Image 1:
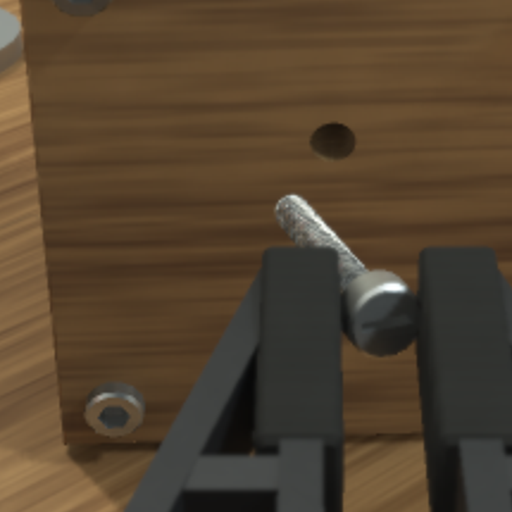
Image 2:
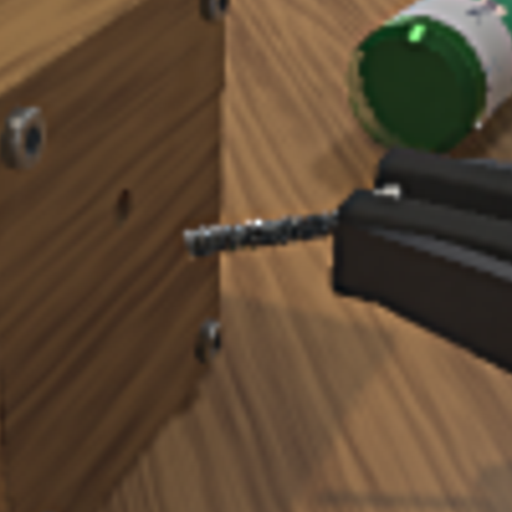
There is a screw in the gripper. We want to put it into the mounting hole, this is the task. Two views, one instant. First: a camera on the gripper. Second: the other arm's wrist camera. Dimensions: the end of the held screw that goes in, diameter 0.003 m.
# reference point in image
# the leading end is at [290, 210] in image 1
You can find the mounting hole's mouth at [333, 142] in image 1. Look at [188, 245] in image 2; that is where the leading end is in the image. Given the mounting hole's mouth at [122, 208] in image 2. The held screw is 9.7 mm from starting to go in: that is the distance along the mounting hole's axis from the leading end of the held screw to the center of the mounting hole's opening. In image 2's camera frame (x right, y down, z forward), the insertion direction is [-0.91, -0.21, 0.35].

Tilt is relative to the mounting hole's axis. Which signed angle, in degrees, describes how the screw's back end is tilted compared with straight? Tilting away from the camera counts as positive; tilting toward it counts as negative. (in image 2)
+7°

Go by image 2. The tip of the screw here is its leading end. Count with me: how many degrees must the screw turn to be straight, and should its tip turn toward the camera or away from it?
7 degrees, away from the camera.

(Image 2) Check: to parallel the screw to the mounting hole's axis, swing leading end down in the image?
no

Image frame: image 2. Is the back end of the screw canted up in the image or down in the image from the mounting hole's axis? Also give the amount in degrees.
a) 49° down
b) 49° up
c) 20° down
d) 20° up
d

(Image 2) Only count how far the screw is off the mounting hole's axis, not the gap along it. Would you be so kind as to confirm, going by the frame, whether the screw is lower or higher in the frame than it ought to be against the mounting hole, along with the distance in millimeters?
Lower, 2.3 mm

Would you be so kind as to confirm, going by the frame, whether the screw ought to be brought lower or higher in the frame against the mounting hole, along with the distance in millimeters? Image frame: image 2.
Higher, 2.3 mm

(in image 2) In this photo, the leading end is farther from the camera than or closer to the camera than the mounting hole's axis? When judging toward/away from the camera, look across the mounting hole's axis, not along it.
closer

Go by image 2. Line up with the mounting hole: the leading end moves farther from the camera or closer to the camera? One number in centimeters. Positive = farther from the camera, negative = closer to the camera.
0.35
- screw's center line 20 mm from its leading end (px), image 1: [374, 308]
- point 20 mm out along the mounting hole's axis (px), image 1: [347, 284]
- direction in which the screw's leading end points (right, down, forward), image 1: [-0.32, -0.21, 0.92]
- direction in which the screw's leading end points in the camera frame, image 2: [-0.97, 0.14, 0.22]
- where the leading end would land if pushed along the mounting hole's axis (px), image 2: [105, 226]
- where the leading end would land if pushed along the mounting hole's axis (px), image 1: [287, 145]
